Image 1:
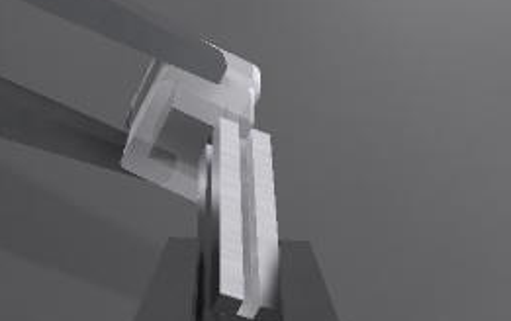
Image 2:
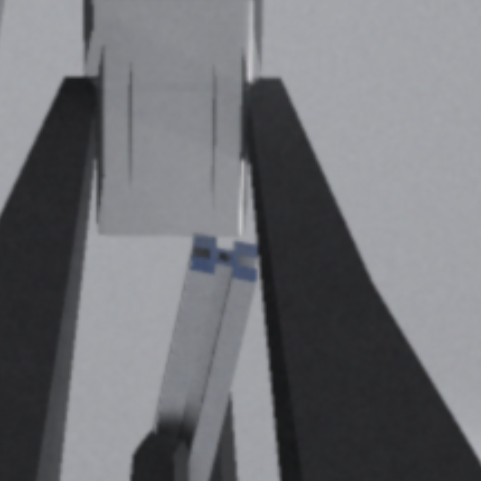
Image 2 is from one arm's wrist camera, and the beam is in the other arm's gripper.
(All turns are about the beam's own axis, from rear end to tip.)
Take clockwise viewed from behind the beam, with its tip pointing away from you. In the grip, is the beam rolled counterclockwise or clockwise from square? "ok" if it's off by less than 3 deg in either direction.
clockwise
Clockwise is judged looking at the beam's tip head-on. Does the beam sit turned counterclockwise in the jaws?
yes
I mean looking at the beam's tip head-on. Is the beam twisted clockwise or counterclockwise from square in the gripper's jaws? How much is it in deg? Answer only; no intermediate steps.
22 deg counterclockwise
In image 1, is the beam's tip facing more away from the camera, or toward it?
away
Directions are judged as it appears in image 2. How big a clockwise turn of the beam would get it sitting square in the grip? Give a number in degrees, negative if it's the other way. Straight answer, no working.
22
